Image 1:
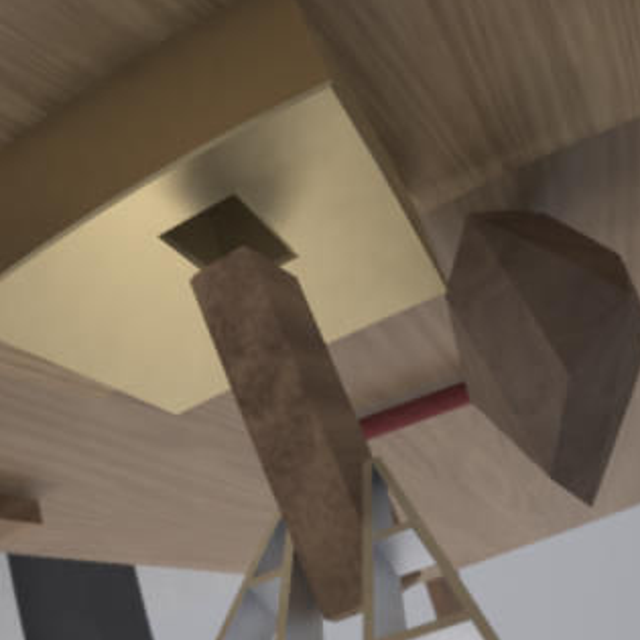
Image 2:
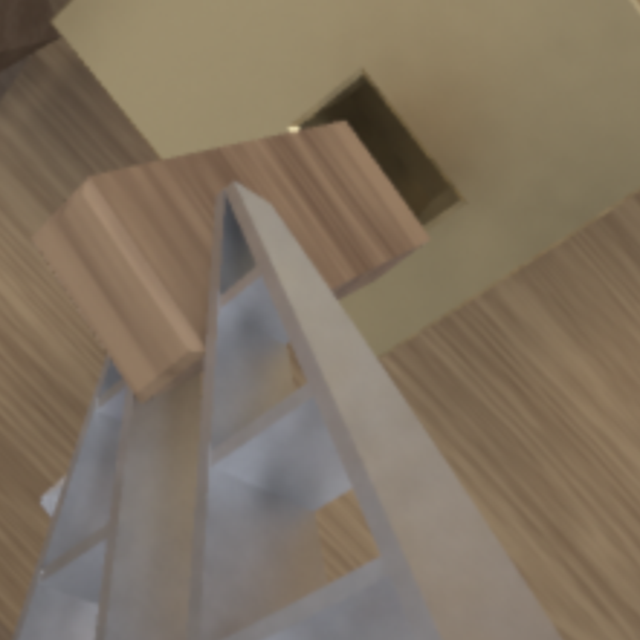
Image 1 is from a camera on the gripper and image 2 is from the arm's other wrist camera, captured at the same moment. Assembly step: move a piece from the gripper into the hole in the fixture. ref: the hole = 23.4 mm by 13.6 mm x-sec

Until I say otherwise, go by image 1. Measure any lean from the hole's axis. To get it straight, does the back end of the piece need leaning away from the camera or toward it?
Toward the camera

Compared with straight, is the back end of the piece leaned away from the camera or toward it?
Away from the camera

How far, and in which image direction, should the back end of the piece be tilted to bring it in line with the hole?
5° to the left

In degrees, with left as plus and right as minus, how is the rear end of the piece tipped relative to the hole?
-5°

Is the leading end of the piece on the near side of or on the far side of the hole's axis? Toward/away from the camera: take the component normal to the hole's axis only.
near side

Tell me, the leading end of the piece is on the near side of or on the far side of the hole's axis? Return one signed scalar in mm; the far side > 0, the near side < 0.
-3

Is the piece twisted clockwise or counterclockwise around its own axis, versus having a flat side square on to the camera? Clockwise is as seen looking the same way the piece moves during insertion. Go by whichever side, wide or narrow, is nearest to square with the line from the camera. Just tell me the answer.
counterclockwise

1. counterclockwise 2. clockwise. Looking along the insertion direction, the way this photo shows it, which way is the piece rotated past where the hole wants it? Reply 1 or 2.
1

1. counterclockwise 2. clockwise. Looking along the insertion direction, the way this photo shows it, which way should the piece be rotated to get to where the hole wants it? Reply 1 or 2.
2
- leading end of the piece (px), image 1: (244, 273)
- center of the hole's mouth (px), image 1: (232, 246)
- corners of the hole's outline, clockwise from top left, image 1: (164, 236), (235, 197), (293, 256), (230, 288)
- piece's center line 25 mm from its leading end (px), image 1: (299, 407)
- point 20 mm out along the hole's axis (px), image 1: (260, 341)
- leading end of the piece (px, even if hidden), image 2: (364, 199)
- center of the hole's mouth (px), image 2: (376, 164)
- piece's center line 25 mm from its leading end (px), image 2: (277, 231)
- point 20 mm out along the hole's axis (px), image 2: (333, 201)
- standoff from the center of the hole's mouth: 8 mm
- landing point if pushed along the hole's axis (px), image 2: (380, 184)
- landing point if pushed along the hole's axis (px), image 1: (232, 235)

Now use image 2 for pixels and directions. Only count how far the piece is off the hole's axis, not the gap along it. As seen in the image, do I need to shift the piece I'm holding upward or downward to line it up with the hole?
upward

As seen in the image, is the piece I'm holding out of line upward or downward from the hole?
downward
